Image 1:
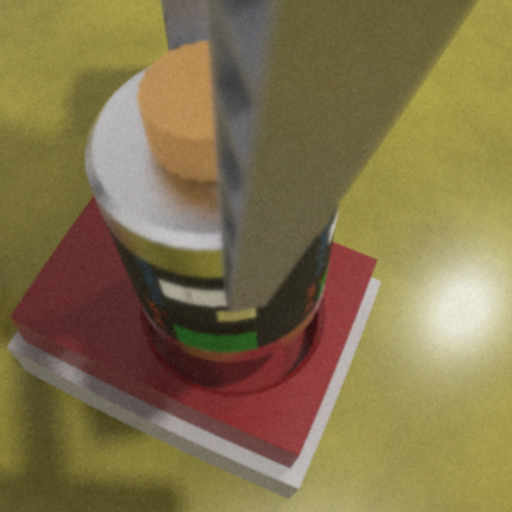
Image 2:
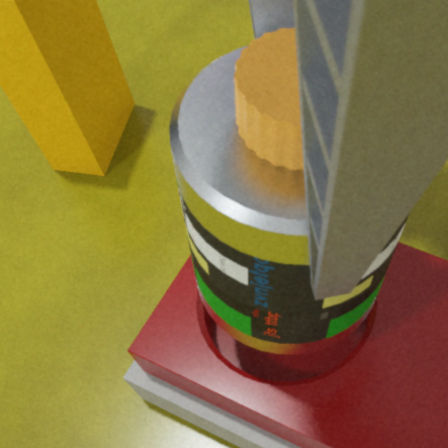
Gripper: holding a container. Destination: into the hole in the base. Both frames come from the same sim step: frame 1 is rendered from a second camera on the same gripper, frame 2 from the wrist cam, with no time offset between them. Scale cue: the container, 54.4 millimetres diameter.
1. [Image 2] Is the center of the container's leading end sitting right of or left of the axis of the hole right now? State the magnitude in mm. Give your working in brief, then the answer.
Leading end at (288, 271), hole at (286, 297)
Gap along the axis ≈ 18.9 mm
Pushed straight in, it lands at (290, 298)
Its miss has a component of 3.6 px right
Scale that way ≈ 3.03 px/mm
Offset = 3.6 / 3.03 = 1.2 mm
Final answer: Right, 1.2 mm
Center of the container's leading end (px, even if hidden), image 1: (231, 276)
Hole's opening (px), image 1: (233, 307)
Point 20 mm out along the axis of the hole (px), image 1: (235, 276)
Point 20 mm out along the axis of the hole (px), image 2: (284, 267)
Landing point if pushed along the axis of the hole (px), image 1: (229, 305)
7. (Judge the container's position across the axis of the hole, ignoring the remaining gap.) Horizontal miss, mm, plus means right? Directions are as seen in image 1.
-1.3 mm
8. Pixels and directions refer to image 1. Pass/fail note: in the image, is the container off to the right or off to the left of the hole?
Off to the left
